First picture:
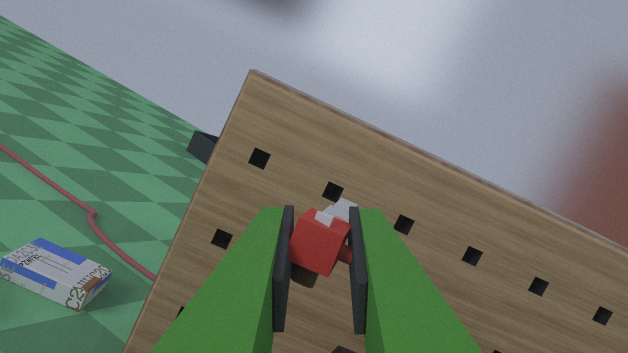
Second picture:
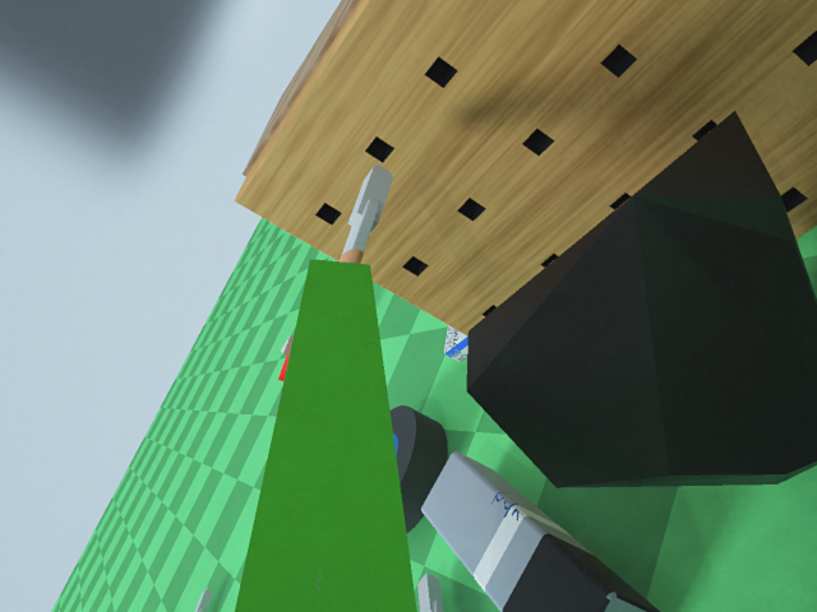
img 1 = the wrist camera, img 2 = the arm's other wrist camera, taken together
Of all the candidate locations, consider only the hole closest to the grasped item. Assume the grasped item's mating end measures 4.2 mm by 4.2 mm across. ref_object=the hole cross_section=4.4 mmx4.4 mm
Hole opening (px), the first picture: [332, 192]
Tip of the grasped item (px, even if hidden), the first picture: [347, 208]

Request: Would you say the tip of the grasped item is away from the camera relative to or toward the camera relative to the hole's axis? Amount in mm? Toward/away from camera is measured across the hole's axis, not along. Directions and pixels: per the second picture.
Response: Toward, 2.7 mm

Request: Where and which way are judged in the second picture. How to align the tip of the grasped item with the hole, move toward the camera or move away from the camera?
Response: Away
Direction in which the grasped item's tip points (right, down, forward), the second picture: [0.23, -0.82, 0.53]

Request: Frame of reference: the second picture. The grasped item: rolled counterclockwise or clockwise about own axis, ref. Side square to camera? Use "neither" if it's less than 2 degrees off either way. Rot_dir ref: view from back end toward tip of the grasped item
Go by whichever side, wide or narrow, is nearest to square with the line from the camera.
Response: Clockwise
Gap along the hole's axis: 11.1 mm
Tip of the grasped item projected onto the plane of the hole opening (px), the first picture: [342, 198]
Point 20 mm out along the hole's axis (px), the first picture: [340, 210]

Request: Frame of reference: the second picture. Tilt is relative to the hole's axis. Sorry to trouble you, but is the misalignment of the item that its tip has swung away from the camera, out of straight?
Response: No

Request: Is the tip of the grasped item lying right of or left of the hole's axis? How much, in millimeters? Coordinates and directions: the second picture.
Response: Right, 1.3 mm
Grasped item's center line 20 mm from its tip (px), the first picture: [335, 222]
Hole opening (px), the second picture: [379, 149]
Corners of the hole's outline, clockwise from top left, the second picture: [376, 136], [394, 148], [382, 163], [364, 151]
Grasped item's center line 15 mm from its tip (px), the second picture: [359, 233]
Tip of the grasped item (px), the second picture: [381, 171]

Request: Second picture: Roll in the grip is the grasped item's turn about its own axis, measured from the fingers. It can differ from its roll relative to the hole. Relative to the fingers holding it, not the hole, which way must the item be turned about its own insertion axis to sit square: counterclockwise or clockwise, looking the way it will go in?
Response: Counterclockwise

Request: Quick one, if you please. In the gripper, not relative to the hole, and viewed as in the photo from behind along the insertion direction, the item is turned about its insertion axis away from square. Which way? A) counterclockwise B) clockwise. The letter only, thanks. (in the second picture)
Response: B
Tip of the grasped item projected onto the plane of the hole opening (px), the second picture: [389, 140]
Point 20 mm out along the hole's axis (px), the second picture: [363, 209]

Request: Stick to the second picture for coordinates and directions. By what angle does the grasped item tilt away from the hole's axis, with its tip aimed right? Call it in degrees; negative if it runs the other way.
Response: 4
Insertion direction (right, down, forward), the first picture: [-0.06, -0.18, 0.98]
